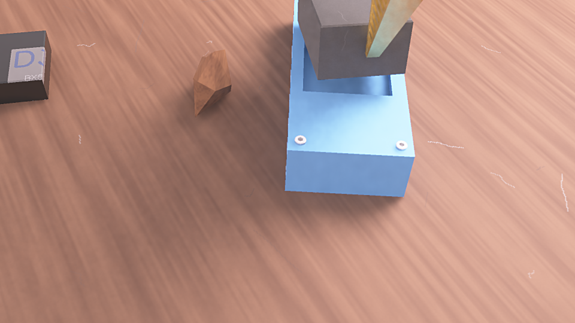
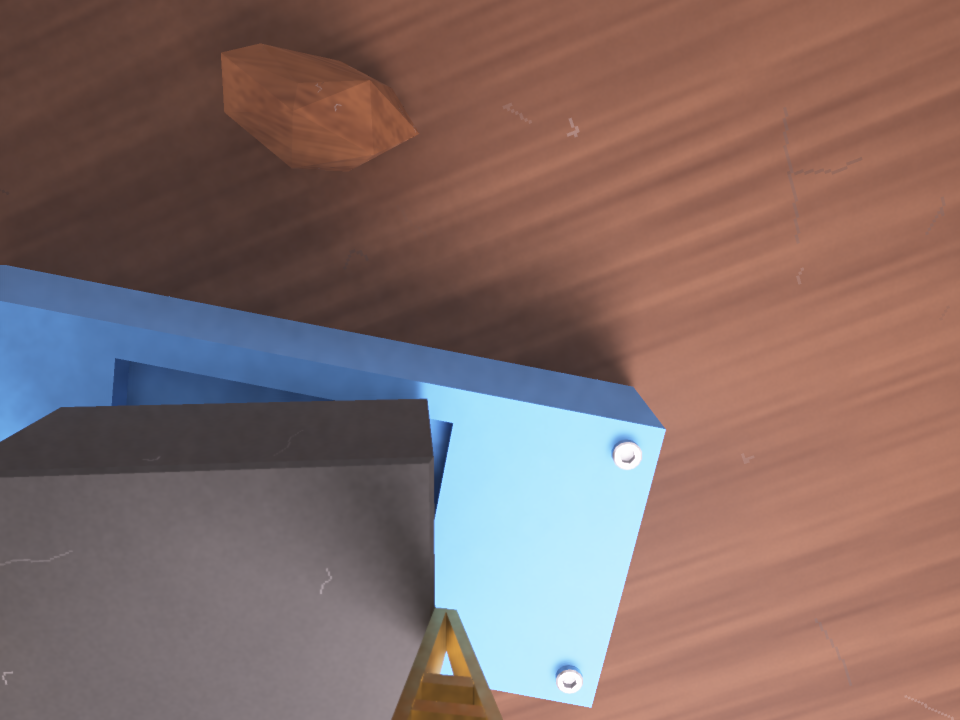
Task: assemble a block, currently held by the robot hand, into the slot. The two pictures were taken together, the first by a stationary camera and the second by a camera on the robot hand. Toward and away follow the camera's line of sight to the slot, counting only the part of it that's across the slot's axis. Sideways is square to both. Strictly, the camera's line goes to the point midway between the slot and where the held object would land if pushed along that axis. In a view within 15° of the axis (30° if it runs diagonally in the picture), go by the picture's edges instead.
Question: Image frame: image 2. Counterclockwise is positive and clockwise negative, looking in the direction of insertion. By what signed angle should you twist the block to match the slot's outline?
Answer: -11°

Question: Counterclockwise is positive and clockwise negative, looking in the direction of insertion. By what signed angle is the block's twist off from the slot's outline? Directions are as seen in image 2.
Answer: +11°

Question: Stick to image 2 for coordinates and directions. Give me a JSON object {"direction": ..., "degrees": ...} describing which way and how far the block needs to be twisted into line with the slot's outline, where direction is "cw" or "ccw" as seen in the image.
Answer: {"direction": "cw", "degrees": 11}

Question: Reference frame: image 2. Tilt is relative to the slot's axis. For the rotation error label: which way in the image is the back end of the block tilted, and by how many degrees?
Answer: Right, 6°

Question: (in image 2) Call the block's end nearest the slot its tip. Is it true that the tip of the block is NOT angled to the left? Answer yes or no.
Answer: no

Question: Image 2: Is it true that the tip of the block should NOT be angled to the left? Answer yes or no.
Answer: yes

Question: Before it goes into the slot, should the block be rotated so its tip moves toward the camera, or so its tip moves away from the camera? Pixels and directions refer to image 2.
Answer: It should be rotated so its tip moves toward the camera.

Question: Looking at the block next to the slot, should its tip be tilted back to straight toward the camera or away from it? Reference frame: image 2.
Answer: Its tip should be tilted back toward the camera.

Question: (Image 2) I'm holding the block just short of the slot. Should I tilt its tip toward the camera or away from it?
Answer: Toward the camera.
